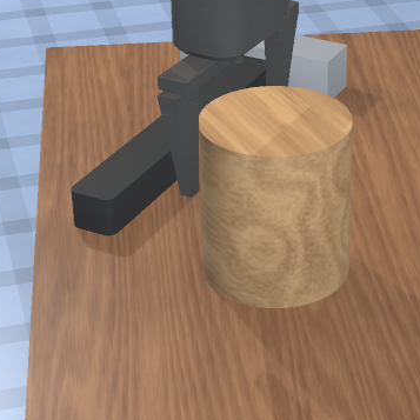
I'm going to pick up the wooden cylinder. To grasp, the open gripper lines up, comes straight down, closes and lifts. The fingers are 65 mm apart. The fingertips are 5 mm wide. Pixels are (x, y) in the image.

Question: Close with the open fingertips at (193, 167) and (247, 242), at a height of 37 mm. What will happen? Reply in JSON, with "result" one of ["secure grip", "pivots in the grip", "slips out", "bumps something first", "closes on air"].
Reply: {"result": "slips out"}
